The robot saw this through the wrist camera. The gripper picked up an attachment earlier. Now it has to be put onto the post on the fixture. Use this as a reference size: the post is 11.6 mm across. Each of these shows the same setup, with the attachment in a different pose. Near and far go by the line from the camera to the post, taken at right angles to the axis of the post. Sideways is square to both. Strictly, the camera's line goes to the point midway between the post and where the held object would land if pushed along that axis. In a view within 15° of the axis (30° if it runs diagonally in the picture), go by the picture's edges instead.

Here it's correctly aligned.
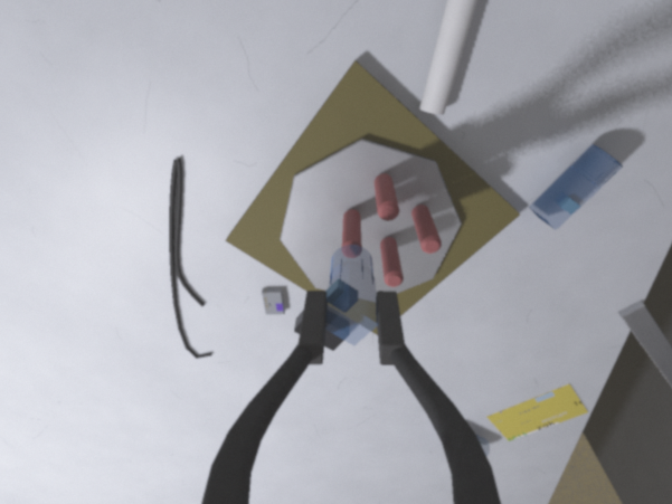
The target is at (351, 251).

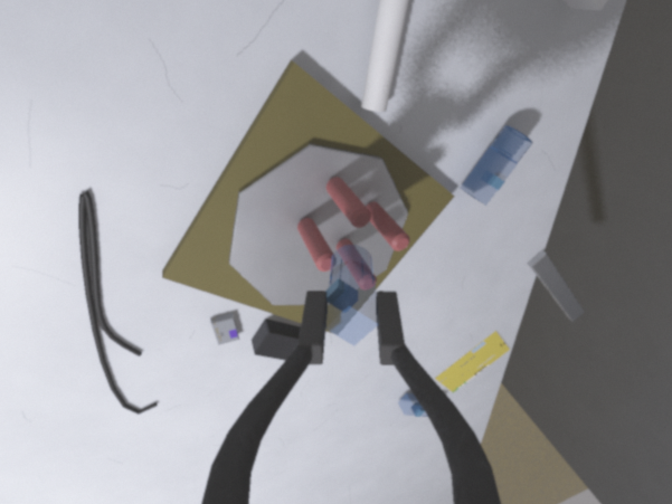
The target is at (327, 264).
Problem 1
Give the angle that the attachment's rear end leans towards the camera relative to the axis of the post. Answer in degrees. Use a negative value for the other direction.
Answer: 12
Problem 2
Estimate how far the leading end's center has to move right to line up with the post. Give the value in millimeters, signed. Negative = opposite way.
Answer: -11.7
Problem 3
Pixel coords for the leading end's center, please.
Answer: (351, 262)
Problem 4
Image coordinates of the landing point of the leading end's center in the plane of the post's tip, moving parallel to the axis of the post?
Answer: (349, 258)
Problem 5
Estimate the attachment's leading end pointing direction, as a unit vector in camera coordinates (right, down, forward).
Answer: [0.01, -0.56, 0.83]

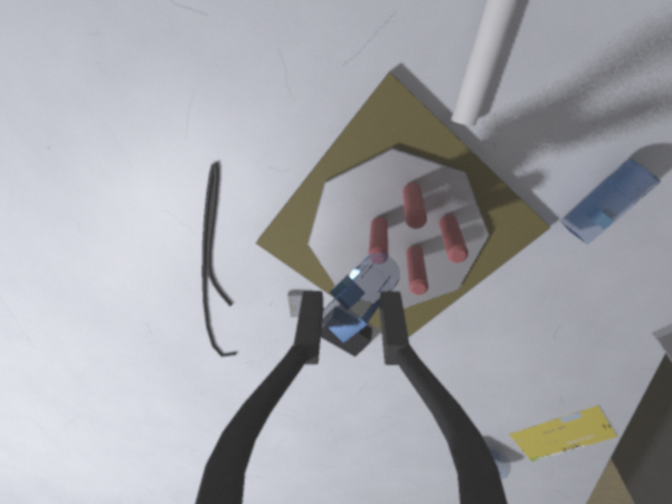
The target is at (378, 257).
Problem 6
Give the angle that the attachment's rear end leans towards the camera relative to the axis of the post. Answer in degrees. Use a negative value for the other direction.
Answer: 7
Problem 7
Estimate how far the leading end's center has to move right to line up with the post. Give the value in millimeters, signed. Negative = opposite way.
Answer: -1.5
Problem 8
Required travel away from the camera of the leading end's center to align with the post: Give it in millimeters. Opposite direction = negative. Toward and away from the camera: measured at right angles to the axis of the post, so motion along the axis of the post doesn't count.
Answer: 0.0
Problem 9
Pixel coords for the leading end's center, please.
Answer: (380, 271)
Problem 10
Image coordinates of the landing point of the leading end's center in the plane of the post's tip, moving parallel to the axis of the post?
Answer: (380, 257)
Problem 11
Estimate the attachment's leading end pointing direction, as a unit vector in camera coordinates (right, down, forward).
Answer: [0.40, -0.40, 0.82]

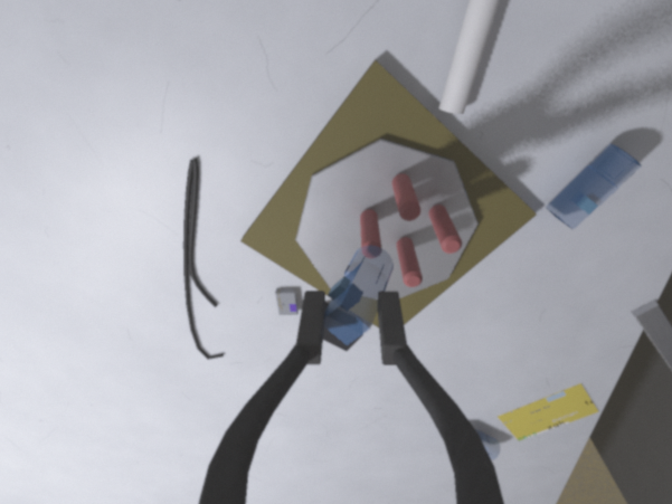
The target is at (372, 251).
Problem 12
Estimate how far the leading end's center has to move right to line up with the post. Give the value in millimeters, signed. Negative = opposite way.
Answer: 0.0
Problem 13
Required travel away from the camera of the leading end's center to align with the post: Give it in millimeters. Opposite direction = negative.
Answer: 0.0
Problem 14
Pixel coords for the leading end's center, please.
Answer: (373, 263)
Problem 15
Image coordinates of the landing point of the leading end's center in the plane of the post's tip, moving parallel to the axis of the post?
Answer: (371, 251)
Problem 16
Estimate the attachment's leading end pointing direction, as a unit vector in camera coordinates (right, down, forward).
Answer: [0.29, -0.54, 0.79]

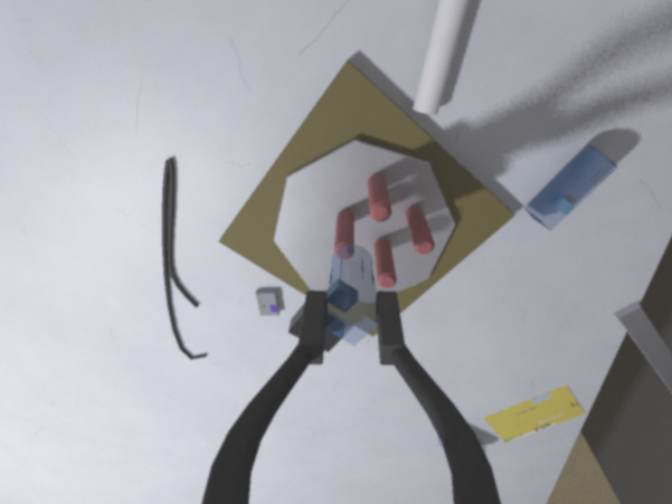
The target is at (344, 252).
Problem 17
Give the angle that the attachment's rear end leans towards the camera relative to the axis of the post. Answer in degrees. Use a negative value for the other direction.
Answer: 0
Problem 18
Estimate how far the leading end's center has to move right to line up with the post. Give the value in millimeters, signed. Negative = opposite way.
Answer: -4.2
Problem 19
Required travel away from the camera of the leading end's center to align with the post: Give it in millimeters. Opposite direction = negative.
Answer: -0.2
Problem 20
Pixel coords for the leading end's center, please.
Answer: (351, 262)
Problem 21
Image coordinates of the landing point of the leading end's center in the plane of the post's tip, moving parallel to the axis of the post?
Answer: (351, 253)
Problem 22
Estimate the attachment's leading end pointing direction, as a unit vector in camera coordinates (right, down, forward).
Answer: [0.01, -0.56, 0.83]
